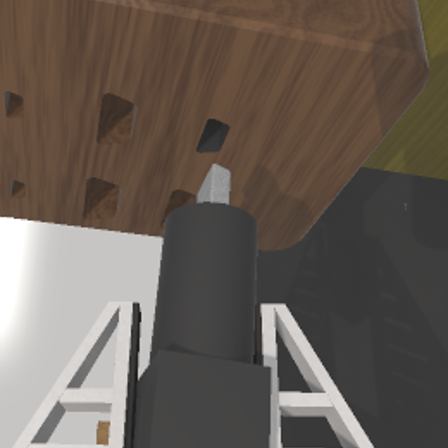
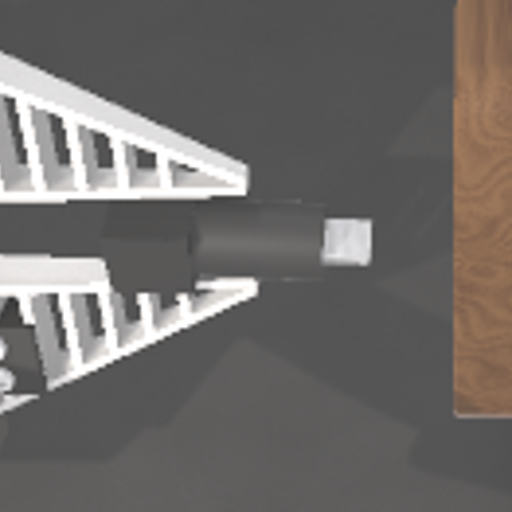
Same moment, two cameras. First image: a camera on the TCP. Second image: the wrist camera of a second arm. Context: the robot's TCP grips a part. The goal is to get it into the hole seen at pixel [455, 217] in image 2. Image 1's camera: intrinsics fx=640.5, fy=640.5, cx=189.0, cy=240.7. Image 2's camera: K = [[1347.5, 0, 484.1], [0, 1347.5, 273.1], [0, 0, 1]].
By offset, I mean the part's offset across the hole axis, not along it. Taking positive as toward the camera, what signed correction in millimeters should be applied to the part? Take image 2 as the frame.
-8.0 mm

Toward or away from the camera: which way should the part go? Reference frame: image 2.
Away from the camera

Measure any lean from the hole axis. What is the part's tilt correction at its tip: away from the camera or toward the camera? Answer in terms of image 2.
The tip needs 2° toward the camera.

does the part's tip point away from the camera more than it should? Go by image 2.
yes

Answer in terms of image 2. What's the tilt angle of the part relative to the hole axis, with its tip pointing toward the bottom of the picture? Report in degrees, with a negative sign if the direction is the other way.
+2

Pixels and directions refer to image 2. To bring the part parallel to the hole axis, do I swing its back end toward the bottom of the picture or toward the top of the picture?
Down

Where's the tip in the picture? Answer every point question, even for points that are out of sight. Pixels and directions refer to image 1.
[214, 180]

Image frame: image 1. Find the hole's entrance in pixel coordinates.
[213, 137]

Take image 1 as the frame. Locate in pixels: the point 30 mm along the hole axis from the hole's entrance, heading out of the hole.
[210, 280]

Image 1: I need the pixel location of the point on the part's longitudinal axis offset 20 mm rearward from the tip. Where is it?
[206, 290]

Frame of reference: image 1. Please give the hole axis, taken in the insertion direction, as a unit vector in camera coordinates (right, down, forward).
[0.03, -0.89, 0.46]

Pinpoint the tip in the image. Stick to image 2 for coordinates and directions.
[370, 245]

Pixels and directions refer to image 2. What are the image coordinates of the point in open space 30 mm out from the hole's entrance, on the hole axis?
[303, 215]

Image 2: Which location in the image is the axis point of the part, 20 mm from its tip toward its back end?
[266, 240]

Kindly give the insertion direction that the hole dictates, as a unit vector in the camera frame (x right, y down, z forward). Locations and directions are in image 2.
[1.00, 0.01, 0.02]

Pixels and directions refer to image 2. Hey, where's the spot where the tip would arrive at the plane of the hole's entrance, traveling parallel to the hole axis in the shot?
[454, 246]

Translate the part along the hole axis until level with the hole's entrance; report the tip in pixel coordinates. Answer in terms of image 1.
[216, 104]

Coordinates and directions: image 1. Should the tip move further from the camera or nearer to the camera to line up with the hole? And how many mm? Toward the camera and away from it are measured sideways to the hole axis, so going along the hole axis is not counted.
9.8 mm further

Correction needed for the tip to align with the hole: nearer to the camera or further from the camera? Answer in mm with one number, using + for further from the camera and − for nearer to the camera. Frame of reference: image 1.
+9.8
